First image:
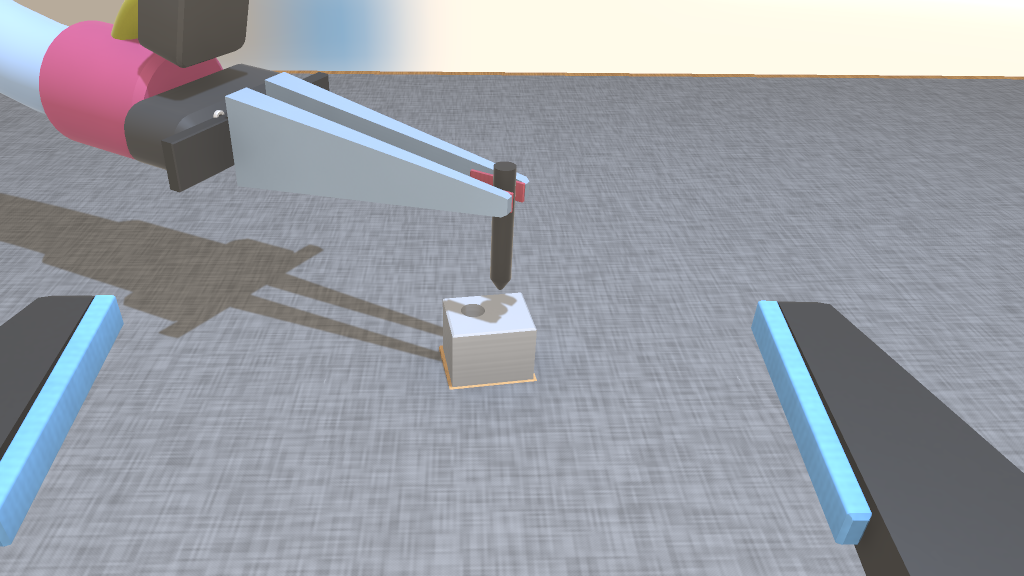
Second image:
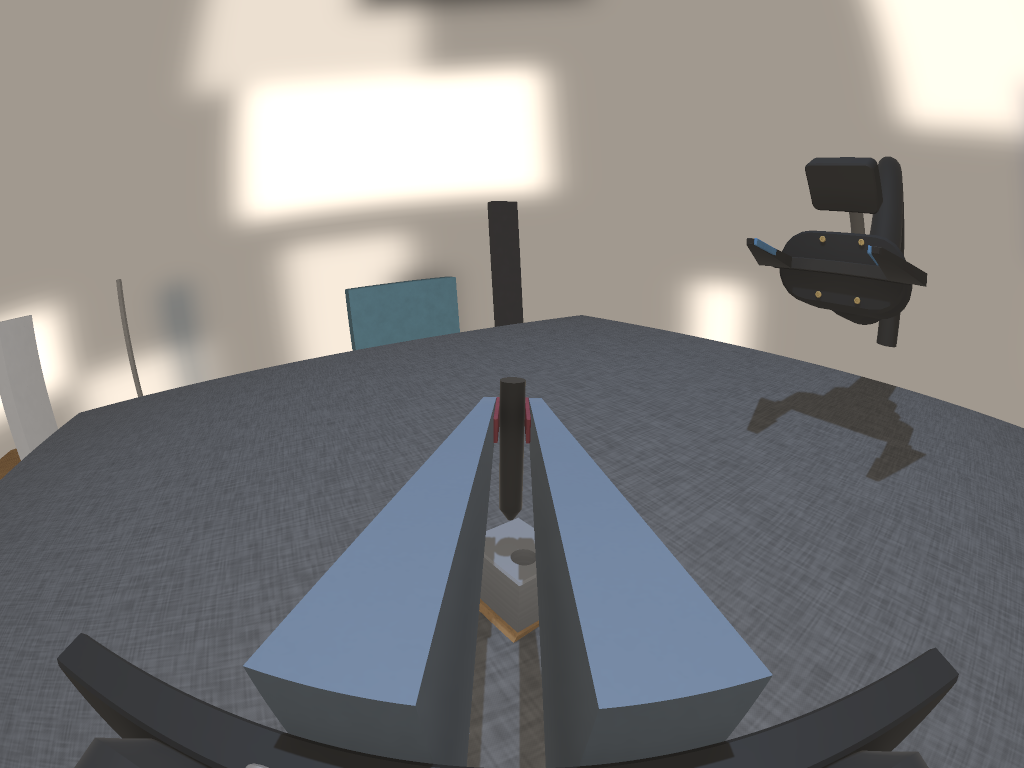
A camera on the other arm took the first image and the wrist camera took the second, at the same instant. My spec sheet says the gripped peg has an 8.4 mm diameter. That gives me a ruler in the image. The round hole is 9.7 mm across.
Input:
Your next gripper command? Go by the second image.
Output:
Move the gripped peg 5 mm right and 9 mm towards the camera. Then slide it straight in.
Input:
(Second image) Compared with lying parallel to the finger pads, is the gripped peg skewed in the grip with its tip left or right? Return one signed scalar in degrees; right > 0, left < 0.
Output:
0
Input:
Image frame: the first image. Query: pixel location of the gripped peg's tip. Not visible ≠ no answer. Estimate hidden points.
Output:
(500, 288)
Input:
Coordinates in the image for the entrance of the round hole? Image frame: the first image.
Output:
(472, 310)
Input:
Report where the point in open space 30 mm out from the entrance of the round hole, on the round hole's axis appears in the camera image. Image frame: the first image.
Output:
(474, 245)
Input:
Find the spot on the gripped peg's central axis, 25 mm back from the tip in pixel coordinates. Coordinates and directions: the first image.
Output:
(502, 232)
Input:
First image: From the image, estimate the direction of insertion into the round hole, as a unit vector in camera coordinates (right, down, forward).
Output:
[-0.04, 0.84, 0.54]
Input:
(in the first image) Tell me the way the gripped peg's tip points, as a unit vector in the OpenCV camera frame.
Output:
[-0.04, 0.84, 0.54]
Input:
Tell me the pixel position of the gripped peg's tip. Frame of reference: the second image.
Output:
(510, 518)
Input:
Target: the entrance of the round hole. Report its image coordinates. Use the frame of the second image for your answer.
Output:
(523, 557)
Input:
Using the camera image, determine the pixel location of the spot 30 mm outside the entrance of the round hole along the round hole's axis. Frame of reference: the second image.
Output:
(526, 486)
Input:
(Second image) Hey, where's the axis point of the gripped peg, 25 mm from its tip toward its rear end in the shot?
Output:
(511, 458)
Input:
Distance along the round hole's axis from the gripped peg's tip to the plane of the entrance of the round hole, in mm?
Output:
11 mm
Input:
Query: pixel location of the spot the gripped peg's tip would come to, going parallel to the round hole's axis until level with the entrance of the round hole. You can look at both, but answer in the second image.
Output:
(510, 542)
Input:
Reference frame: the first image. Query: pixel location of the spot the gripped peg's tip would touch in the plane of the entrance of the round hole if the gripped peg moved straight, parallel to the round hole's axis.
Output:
(499, 310)
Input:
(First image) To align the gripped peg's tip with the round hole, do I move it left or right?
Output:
Left
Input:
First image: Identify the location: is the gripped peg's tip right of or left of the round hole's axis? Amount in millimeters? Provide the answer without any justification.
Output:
11 mm right
